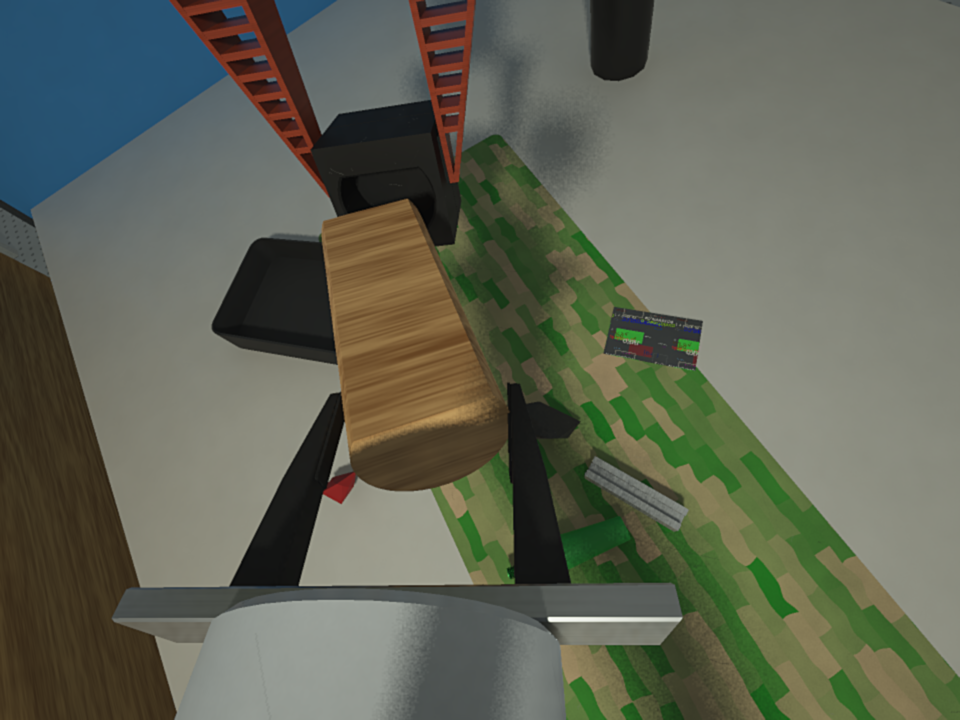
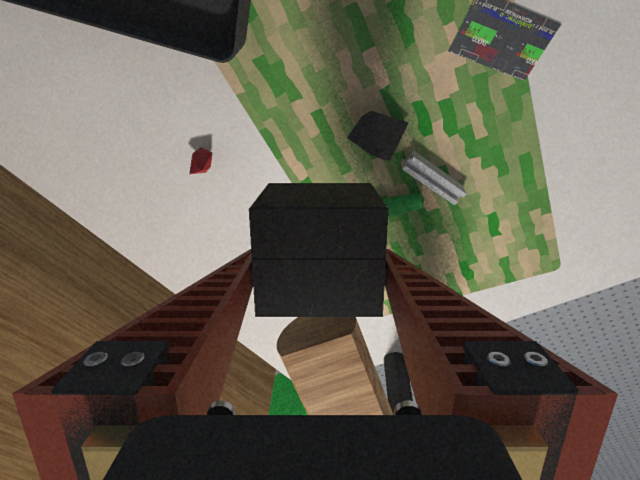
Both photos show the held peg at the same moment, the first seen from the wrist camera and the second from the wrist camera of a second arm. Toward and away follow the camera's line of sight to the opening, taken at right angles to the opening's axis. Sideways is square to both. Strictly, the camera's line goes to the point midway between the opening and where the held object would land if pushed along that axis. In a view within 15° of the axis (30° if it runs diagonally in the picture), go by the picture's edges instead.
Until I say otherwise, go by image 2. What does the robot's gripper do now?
Tilt the held peg's rear end 20° to the left and 2° toward the viewer, pivoting on its tip. Move the held peg 1.8 mm to the right and 3.3 mm toward the viewer. Then guide it straight in.
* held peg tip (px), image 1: (374, 235)
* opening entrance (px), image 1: (387, 200)
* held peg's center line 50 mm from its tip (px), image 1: (395, 308)
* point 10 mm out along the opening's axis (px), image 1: (383, 211)
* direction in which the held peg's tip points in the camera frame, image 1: [-0.30, -0.67, 0.67]
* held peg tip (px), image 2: (315, 330)
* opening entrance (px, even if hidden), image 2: (319, 288)
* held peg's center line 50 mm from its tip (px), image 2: (348, 405)
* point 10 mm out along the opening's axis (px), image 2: (319, 307)
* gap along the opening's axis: 24.3 mm
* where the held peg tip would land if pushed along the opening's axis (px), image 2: (315, 285)
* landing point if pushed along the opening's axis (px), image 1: (385, 207)
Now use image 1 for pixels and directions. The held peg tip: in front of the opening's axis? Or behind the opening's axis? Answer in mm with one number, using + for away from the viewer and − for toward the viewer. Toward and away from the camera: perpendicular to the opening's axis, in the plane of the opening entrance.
3.7
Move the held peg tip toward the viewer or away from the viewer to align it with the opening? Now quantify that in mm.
toward, 3.7 mm
